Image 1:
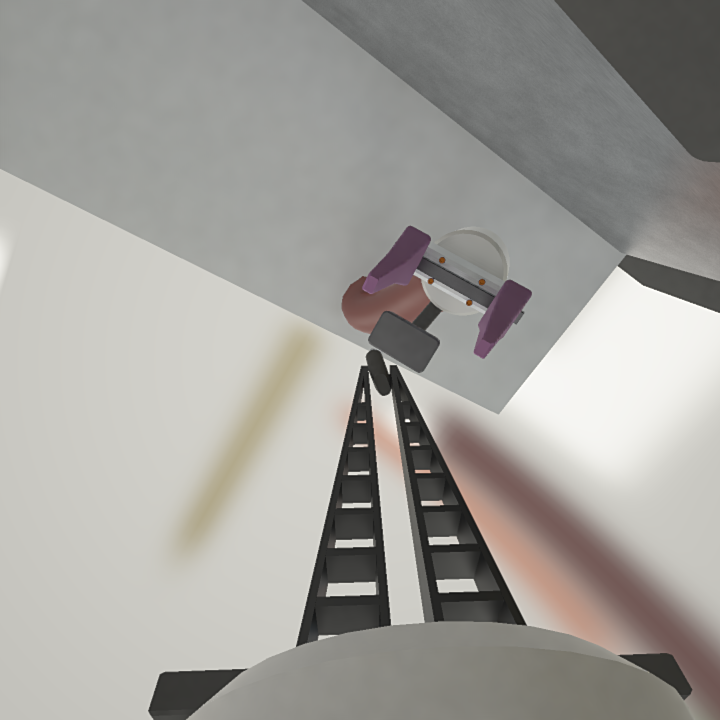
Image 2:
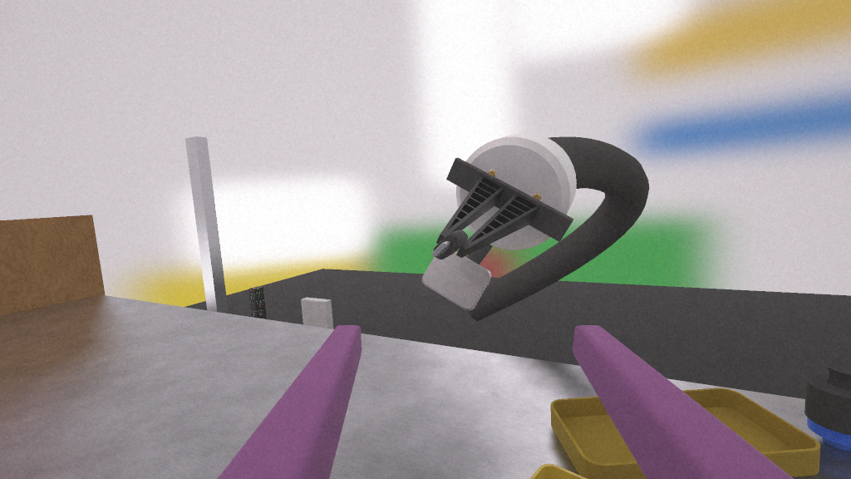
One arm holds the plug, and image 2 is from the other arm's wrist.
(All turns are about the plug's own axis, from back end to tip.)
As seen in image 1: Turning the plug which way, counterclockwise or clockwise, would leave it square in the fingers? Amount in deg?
Clockwise, 19°
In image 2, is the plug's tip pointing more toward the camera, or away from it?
Toward
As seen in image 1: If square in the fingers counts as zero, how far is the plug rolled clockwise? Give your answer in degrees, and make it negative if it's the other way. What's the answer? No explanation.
-19
